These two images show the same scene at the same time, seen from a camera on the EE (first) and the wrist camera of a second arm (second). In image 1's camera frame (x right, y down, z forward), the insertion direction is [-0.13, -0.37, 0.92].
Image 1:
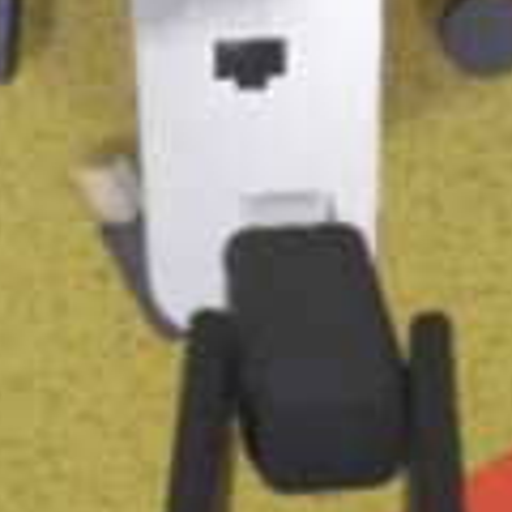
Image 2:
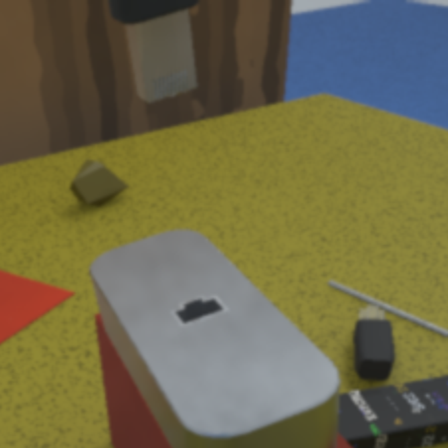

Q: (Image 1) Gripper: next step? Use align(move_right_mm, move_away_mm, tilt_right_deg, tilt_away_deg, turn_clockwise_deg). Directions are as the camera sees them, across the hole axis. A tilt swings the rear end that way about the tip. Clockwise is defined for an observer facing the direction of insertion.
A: align(-0.1, -0.1, 0, 0, 0)
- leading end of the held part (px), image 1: (283, 214)
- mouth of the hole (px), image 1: (250, 58)
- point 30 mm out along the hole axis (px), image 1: (265, 131)
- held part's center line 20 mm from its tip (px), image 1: (299, 294)
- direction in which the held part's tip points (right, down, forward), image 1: [-0.13, -0.37, 0.92]
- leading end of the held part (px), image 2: (167, 92)
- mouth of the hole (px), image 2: (199, 310)
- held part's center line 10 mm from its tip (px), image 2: (159, 39)
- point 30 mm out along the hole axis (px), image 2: (184, 207)
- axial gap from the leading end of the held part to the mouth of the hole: 56 mm
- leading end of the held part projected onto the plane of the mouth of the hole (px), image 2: (198, 310)
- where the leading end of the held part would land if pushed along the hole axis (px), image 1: (251, 58)
